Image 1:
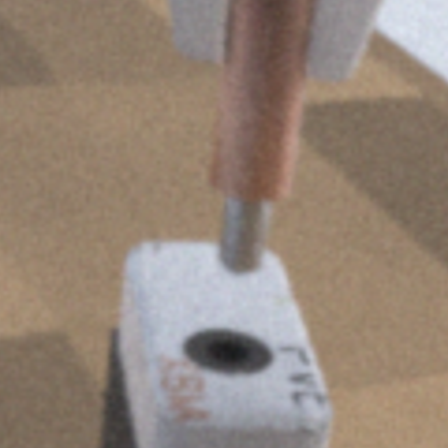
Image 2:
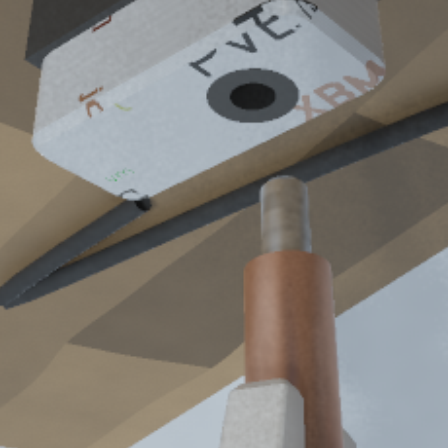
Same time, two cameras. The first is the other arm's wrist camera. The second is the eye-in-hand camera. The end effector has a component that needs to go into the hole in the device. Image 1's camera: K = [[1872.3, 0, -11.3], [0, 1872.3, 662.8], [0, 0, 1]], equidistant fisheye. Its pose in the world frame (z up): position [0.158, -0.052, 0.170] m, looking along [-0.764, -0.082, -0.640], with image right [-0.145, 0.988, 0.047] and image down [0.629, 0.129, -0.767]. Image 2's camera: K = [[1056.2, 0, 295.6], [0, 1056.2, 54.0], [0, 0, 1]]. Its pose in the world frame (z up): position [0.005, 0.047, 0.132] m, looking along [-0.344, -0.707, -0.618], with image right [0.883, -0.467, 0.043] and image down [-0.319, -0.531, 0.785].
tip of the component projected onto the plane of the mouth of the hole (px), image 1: [225, 366]
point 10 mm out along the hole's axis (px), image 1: [237, 281]
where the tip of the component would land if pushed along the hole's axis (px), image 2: [279, 87]
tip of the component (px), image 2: [283, 184]
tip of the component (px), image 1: [239, 267]
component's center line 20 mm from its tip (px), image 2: [290, 350]
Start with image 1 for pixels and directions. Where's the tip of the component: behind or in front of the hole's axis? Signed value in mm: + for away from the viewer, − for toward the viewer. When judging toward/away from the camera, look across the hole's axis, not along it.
-3.7
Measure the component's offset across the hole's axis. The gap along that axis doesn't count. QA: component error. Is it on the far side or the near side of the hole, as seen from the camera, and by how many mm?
Near side, 3.7 mm
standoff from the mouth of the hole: 13.9 mm
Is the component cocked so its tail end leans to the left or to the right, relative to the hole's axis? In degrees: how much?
0 degrees
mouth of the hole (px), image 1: [228, 351]
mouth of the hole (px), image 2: [253, 96]
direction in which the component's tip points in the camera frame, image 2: [-0.04, -0.79, 0.62]
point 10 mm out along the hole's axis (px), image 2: [254, 164]
